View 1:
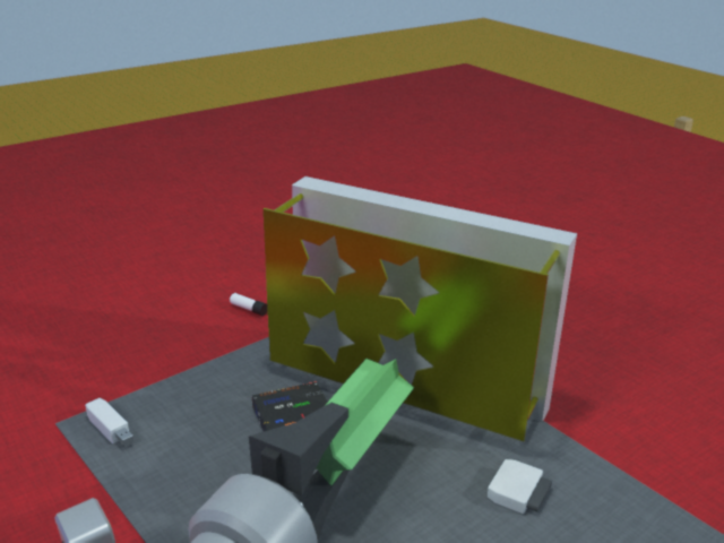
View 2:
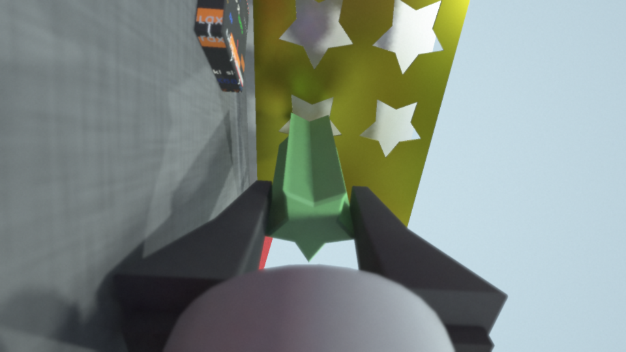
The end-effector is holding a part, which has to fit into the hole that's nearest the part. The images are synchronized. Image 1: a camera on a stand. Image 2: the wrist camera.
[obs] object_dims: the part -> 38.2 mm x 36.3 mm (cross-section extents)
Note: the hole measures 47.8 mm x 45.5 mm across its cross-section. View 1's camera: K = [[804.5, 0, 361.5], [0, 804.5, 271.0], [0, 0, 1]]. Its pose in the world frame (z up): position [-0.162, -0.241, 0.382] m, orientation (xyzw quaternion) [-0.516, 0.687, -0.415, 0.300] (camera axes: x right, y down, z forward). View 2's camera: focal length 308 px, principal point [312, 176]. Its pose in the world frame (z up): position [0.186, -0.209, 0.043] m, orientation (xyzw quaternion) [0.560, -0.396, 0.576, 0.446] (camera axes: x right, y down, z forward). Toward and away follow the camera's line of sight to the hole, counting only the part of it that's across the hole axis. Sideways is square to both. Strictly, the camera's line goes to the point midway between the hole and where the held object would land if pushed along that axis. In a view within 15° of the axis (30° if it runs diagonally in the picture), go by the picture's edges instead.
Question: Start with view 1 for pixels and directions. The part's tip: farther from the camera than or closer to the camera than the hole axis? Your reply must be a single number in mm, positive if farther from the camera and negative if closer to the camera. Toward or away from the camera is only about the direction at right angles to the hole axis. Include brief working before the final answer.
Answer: View 1: tip at [387, 378], hole at [401, 357]
View 2: tip at [308, 136], hole at [310, 123]
Let g be the gap along the axis, d the offset away from view 1's camera, and s the offset to the right in view 1
s ≈ 1.5 mm
In view 1 it looks 17.3 mm out along the axis: 0.65 g + 0.76 d = 17.3
In view 2 it looks 8.6 mm out along the axis: 0.34 g - 0.57 d + 0.75 s = 8.6
Solving: g = 24.7 mm, d = 1.6 mm
Final answer: +1.6
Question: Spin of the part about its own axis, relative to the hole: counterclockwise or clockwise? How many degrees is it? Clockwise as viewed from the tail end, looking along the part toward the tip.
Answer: 0°
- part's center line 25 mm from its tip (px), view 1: [371, 397]
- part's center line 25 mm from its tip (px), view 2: [309, 153]
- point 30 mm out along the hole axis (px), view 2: [311, 139]
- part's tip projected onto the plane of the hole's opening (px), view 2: [307, 124]
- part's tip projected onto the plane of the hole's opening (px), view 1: [402, 360]
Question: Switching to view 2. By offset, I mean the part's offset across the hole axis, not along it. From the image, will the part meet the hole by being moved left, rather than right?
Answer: No
